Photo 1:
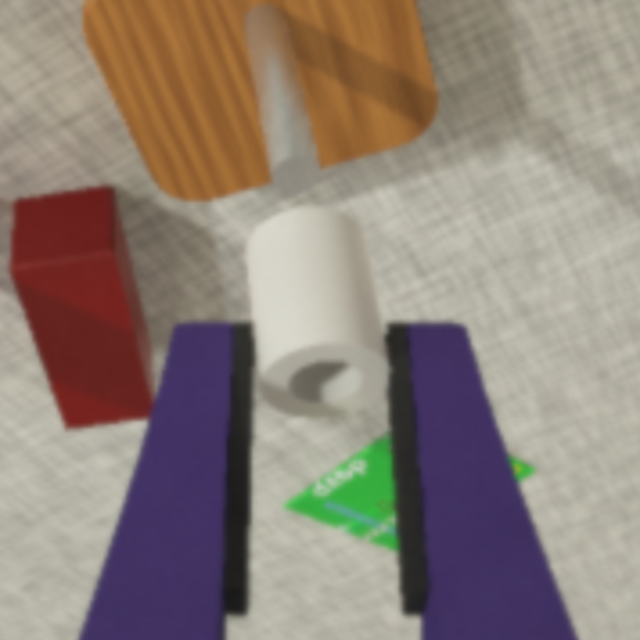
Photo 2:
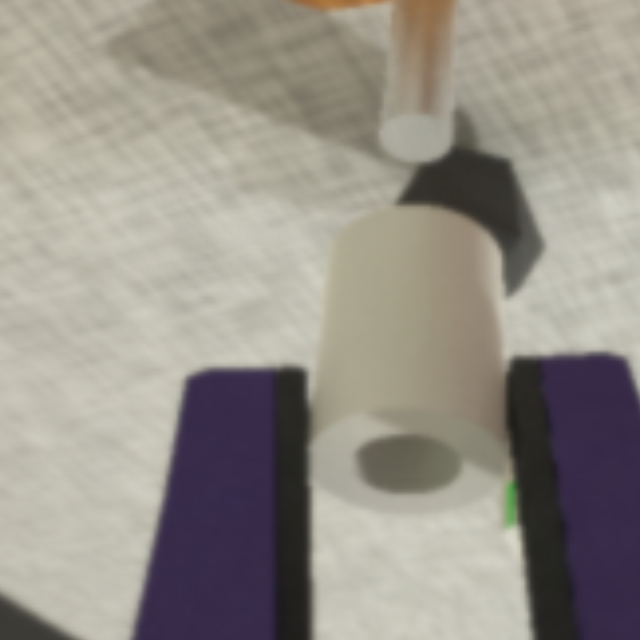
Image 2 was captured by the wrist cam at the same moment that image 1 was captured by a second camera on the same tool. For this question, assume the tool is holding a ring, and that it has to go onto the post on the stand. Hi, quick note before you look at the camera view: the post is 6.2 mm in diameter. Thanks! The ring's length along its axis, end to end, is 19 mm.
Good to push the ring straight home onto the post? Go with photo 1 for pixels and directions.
Not yet. Tilt the ring's tail end 3 deg right and 4 deg towards the camera, pivoting on its leading end. Then guide it straight on.

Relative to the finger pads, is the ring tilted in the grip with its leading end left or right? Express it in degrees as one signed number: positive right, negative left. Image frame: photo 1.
-5
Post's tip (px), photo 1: (296,175)
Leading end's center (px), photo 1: (306,246)
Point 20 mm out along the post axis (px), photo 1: (320,293)
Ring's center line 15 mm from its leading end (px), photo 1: (321,353)
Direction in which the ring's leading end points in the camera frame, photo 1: [-0.09, -0.82, 0.57]
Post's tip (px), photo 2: (415,138)
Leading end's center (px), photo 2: (413,263)
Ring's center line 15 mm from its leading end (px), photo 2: (408,421)
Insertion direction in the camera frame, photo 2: [0.10, -0.71, 0.70]
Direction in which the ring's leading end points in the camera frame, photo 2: [0.07, -0.65, 0.76]
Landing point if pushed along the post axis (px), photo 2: (422,142)
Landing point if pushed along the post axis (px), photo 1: (291,173)

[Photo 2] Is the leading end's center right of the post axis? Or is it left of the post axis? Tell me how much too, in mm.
Right, 0.6 mm

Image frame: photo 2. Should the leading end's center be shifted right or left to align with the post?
Left

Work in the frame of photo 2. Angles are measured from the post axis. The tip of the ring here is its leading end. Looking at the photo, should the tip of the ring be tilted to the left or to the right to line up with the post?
To the right.

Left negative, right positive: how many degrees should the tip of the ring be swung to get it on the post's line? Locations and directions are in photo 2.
2°
